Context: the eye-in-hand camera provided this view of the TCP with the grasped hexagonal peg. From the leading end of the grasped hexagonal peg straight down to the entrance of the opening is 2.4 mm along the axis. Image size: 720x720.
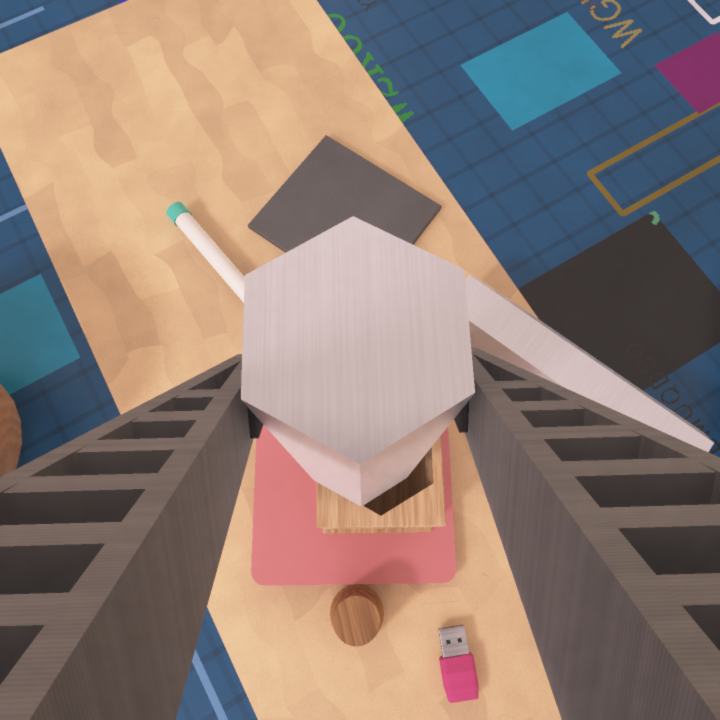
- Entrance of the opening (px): [379, 453]
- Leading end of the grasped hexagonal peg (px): [359, 452]
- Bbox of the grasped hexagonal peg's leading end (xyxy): [313, 403, 406, 503]
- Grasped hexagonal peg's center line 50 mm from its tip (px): [359, 429]
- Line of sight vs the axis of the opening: 7.8 deg
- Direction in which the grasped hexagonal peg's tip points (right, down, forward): [0.00, 0.29, 0.96]
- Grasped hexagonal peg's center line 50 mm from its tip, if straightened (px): [359, 429]
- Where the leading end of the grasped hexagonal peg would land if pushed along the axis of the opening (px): [359, 453]
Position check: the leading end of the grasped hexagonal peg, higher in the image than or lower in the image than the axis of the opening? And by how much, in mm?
0 mm
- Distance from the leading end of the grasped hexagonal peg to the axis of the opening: 8 mm
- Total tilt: 0.0 deg
